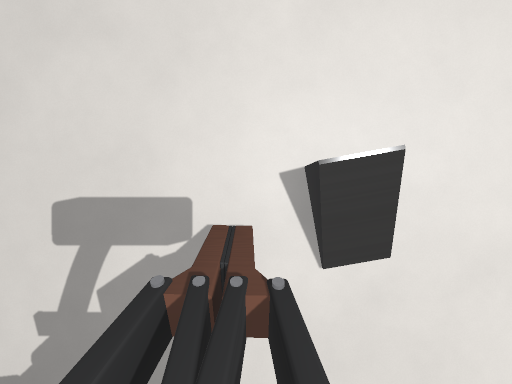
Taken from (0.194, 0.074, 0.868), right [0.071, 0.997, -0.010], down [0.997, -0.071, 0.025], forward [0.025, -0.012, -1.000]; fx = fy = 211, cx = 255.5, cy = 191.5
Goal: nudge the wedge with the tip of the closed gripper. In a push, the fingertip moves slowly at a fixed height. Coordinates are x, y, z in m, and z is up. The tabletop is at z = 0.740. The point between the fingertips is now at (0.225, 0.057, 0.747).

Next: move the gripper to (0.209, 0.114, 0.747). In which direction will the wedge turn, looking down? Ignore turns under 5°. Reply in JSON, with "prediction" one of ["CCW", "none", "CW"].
{"prediction": "none"}
